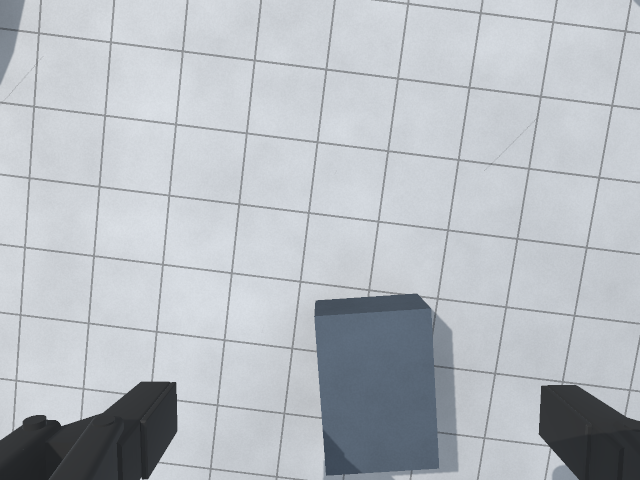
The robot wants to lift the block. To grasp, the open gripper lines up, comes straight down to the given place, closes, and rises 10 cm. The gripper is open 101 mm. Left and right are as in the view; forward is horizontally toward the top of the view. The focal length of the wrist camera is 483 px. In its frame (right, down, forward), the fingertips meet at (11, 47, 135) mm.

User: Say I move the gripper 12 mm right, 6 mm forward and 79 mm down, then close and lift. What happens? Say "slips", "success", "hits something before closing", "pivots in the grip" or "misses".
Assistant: success

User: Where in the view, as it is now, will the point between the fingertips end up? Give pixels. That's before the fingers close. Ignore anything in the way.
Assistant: (373, 315)
